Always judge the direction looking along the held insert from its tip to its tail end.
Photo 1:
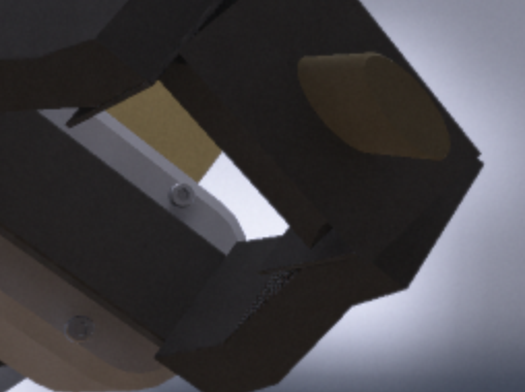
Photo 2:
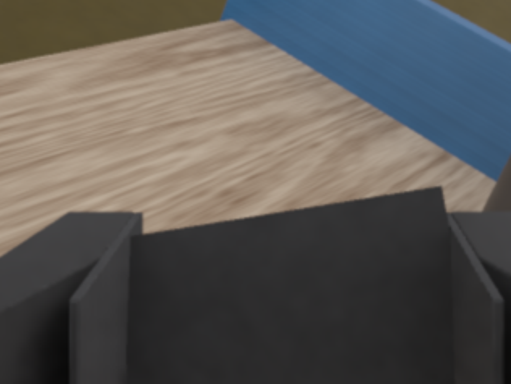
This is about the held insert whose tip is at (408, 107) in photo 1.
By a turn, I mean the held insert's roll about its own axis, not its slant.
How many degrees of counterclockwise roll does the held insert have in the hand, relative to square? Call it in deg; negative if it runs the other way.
-9
